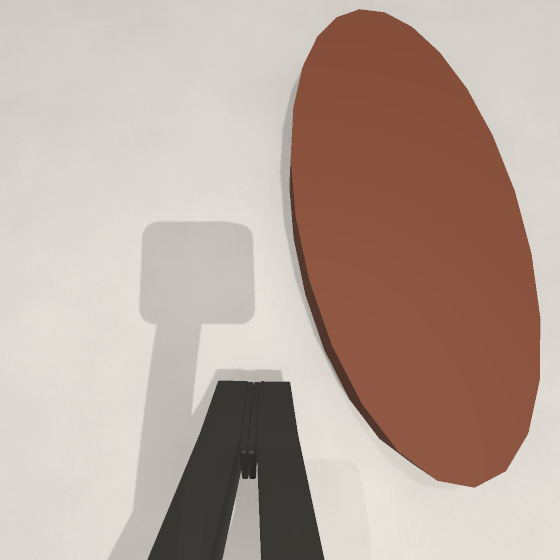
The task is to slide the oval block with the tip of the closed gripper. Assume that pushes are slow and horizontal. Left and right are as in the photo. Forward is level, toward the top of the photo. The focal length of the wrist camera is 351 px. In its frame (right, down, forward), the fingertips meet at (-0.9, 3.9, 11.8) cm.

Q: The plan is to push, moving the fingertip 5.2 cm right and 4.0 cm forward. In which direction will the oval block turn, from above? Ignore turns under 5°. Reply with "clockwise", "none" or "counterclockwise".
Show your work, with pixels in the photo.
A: The push goes from (254, 394) to (398, 280).
In the photo, it goes mostly right.
The center of mass is at (397, 216).
The push's line passes below the center of mass.
Pushing right, below the center of mass, turns it counterclockwise.
Answer: counterclockwise

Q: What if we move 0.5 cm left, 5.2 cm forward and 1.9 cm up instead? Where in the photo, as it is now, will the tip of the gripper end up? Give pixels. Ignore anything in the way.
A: (239, 228)
